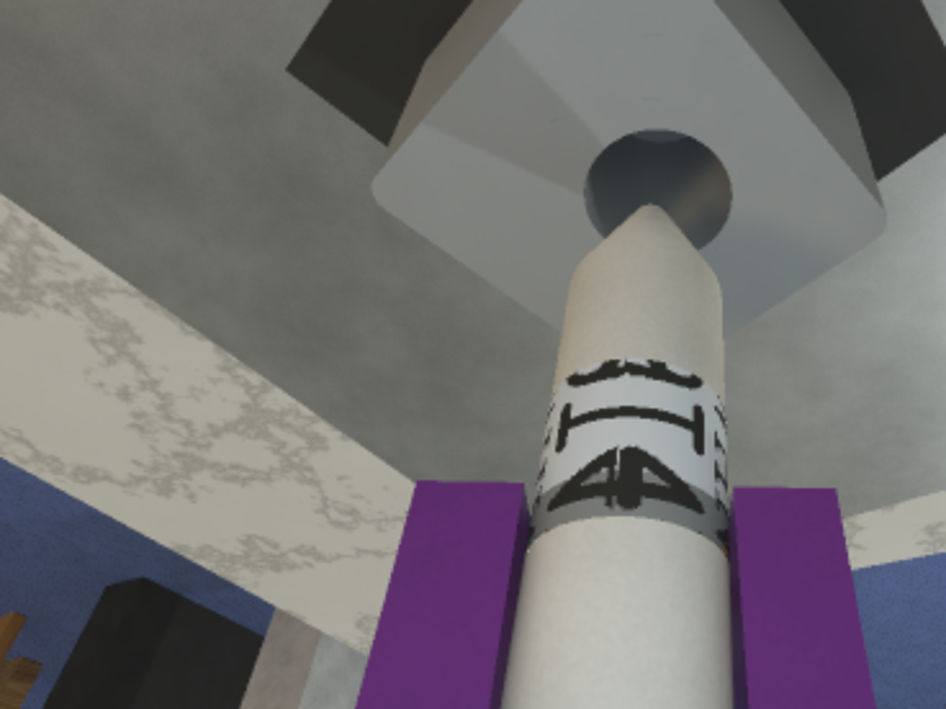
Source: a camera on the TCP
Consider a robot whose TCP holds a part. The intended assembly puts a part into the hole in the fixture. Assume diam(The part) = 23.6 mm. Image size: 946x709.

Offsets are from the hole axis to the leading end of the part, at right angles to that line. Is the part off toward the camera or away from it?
away

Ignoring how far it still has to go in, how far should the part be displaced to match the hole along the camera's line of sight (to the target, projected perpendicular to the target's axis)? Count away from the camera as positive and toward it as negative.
-2.9 mm

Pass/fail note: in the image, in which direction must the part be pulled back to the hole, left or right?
Right
